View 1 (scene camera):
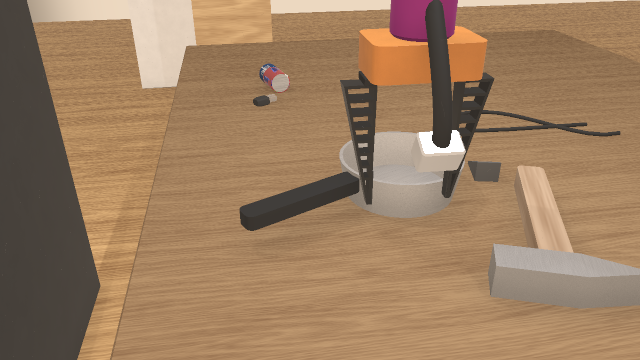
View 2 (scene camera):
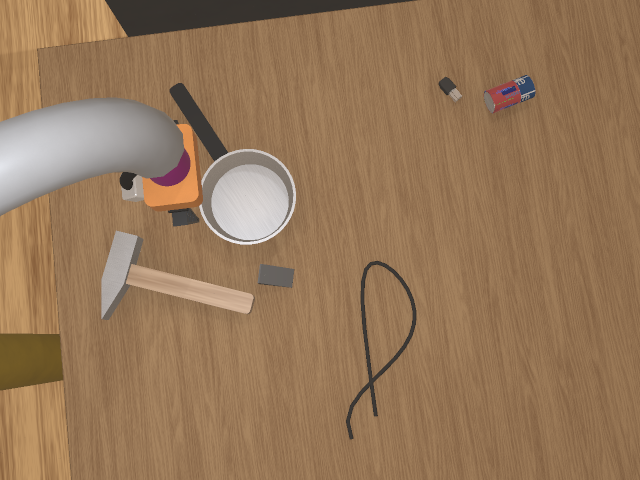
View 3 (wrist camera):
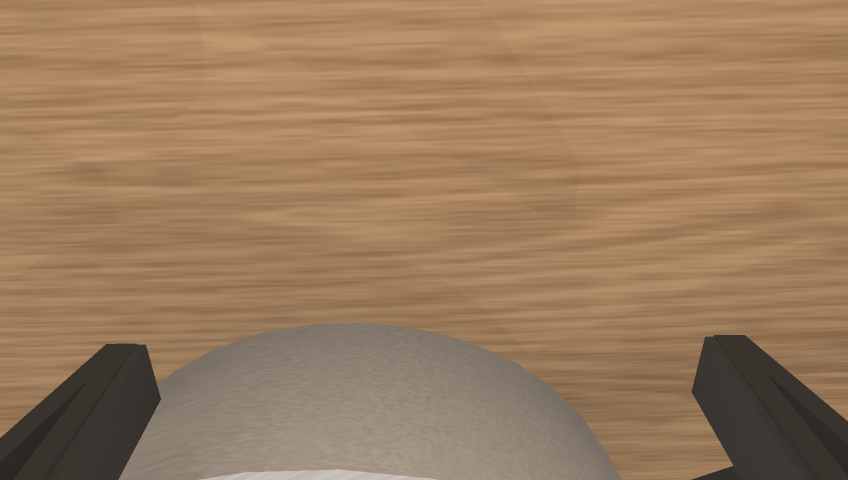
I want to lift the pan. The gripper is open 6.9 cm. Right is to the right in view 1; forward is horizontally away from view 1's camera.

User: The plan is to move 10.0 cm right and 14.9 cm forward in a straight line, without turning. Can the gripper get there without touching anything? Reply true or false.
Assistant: false
